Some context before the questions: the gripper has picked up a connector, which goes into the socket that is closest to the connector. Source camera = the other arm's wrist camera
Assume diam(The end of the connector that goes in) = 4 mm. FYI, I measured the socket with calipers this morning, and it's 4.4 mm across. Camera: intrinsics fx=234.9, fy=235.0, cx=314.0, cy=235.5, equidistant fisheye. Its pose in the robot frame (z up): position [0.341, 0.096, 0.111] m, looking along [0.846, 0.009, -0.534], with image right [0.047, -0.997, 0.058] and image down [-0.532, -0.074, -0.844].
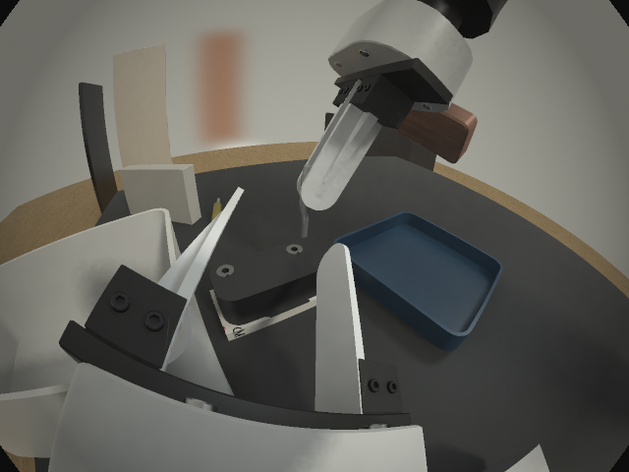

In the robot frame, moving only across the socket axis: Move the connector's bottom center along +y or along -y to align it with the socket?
+y
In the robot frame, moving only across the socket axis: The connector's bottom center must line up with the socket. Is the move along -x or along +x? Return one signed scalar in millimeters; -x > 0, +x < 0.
3.4
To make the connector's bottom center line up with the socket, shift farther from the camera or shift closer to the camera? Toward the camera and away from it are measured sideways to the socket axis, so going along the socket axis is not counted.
closer
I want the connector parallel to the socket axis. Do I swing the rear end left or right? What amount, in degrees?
left, 1°
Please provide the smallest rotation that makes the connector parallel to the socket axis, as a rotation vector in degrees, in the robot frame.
[-2, 3, 0]
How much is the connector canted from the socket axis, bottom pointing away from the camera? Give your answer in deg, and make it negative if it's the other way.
3
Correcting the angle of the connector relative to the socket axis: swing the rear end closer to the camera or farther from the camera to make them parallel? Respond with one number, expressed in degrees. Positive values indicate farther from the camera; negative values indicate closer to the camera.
3
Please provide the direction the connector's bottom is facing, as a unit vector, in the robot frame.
[0.05, 0.03, -1.00]
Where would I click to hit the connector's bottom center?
(303, 236)
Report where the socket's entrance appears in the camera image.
(294, 249)
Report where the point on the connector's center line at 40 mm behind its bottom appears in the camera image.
(308, 174)
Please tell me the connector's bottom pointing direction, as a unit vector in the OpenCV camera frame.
[-0.09, 0.81, 0.58]
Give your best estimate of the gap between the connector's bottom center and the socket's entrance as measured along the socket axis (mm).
7.7 mm
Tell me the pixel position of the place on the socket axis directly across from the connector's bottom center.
(294, 238)
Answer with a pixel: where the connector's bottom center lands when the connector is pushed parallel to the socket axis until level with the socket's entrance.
(303, 246)
